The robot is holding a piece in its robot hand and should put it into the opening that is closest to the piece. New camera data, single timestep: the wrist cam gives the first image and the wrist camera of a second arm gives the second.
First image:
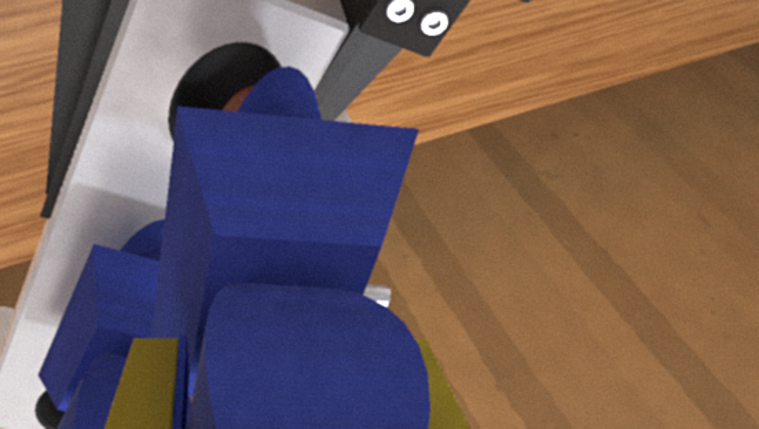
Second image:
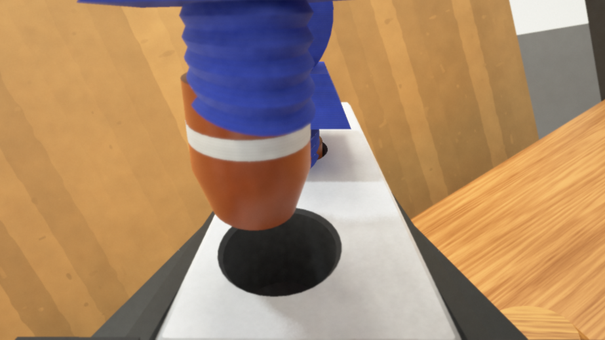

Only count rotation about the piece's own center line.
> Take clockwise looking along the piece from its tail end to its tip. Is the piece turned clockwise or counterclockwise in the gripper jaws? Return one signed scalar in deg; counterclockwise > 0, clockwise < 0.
-8
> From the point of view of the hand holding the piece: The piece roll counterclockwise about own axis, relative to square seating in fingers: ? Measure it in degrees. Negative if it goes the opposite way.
-8
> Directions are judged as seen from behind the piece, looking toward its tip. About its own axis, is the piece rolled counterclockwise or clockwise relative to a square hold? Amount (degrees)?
8 deg clockwise
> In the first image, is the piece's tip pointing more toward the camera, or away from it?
Away
